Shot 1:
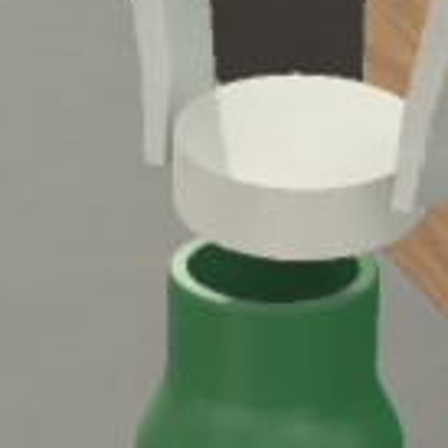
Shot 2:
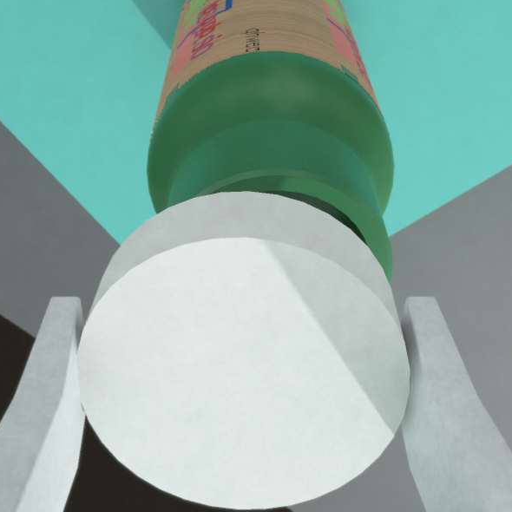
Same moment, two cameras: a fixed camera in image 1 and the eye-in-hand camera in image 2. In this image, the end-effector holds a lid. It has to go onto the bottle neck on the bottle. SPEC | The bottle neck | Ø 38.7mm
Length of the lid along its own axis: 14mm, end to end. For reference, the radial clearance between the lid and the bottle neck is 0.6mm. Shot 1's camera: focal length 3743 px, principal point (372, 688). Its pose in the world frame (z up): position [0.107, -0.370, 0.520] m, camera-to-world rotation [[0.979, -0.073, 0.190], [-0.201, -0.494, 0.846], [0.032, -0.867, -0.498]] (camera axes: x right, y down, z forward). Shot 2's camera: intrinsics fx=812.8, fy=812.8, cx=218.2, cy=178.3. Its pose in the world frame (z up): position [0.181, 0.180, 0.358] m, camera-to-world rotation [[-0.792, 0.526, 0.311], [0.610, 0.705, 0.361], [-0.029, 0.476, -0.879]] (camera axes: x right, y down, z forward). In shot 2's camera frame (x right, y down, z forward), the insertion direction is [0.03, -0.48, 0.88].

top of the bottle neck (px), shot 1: (273, 266)
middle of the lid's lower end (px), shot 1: (299, 201)
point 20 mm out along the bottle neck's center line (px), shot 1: (275, 162)
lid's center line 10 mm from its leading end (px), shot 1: (300, 150)
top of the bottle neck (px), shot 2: (275, 274)
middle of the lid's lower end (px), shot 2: (244, 325)
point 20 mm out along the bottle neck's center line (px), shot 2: (279, 355)
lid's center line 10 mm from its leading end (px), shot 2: (242, 366)
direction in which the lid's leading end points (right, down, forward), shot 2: [0.06, -0.41, 0.91]
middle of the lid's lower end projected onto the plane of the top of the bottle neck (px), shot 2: (244, 273)
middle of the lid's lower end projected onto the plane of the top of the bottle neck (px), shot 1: (298, 272)
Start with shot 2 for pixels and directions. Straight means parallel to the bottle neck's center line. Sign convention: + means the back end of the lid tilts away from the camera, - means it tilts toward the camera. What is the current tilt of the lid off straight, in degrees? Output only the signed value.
-4
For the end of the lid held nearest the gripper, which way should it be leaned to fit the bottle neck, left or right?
right
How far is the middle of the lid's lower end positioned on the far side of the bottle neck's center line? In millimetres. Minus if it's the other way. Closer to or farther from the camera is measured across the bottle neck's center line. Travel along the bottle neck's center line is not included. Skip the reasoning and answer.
-0.4
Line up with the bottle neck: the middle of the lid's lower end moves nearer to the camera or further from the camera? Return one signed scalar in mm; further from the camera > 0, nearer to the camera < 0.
0.4
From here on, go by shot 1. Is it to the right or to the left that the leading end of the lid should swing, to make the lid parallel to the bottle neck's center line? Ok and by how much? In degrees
0°
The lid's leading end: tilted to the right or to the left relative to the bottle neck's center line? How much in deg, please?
0°
